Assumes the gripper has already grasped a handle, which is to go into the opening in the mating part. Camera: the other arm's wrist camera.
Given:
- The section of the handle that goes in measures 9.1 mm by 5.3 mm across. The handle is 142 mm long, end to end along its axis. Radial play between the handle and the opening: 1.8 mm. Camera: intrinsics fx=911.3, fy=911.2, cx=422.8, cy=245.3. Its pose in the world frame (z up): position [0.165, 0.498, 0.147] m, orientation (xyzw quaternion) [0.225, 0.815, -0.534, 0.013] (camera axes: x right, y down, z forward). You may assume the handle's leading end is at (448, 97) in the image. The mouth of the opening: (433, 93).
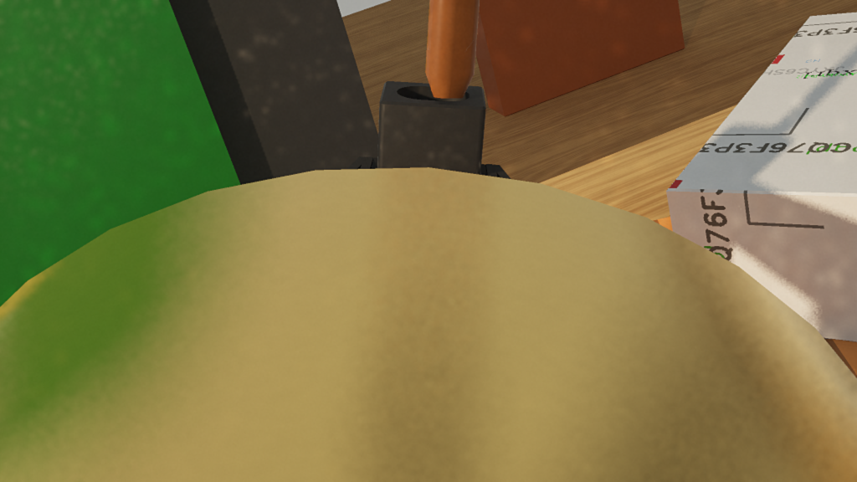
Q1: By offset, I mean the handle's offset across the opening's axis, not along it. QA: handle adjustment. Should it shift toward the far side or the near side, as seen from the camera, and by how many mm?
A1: Far side, 3.7 mm

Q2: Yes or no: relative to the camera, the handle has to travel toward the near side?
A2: No

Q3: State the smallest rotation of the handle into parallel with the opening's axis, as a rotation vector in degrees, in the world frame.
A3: [-8, 4, -3]

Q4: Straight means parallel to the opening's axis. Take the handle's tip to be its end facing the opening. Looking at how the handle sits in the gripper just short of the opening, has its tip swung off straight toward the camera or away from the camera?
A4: Its tip has swung 10° toward the camera.

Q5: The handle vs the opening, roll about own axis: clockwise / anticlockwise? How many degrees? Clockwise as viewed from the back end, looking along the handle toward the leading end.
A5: 41 deg anticlockwise

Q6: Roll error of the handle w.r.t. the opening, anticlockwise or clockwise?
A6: anticlockwise

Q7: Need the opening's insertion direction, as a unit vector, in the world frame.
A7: [0.30, -0.09, -0.95]

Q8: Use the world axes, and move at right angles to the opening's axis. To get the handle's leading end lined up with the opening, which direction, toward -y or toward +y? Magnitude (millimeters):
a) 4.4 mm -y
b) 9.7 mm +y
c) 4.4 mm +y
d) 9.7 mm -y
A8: a

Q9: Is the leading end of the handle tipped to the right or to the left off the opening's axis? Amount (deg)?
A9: 0 deg

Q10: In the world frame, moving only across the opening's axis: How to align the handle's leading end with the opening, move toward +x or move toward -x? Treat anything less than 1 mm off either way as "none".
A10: none

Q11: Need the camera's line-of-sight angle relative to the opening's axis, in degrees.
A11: 75

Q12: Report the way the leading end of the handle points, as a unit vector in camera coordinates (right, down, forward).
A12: [-0.06, 0.96, 0.26]

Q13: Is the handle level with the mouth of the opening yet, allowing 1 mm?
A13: yes

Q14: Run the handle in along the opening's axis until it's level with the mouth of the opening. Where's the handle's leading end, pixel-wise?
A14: (448, 100)

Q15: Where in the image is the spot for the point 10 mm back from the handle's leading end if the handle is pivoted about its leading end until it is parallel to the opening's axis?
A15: (452, 37)

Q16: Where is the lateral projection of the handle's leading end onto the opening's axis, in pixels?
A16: (433, 90)
